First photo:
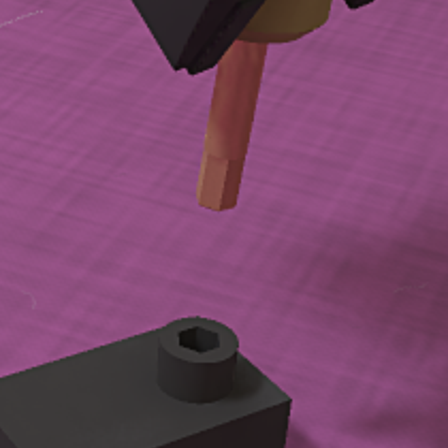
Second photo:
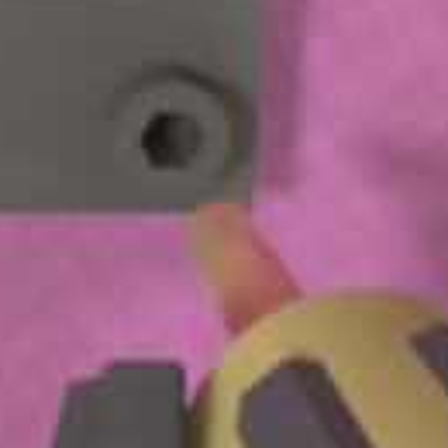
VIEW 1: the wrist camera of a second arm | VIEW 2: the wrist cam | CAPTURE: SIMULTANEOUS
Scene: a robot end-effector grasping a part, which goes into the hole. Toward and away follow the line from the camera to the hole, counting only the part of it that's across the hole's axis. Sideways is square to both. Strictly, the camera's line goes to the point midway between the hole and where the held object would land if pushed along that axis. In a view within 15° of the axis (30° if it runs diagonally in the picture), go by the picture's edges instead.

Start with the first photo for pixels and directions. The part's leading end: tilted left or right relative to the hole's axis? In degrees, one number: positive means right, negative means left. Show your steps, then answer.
Leading end at (215, 202)
20 mm back along its center line: (235, 93)
If it were straight, that would be at (227, 94)
The difference has a component of 8.2 px right
At about 6.27 px/mm, that's 8.2 / 6.27 = 1.3 mm
Its rear end leans asin(1.3 / 20) = 4° that way, so its leading end points left
So: -4
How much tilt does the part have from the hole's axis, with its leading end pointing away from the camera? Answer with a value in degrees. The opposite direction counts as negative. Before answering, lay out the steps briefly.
Leading end at (215, 202)
20 mm back along its center line: (235, 93)
If it were straight, that would be at (227, 94)
The difference has a component of 1.9 px farther from the camera
At about 2.73 px/mm, that's 1.9 / 2.73 = 0.7 mm
Its rear end leans asin(0.7 / 20) = 2° that way, so its leading end points closer to the camera
So: -2
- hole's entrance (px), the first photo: (199, 339)
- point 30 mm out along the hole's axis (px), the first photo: (215, 191)
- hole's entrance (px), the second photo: (172, 140)
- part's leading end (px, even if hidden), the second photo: (218, 231)
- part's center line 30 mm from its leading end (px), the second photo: (317, 403)
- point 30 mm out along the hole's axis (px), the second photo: (216, 249)
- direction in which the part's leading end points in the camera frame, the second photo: [-0.21, -0.19, 0.96]
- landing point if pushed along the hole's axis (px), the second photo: (178, 135)
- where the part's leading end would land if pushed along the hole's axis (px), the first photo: (200, 336)
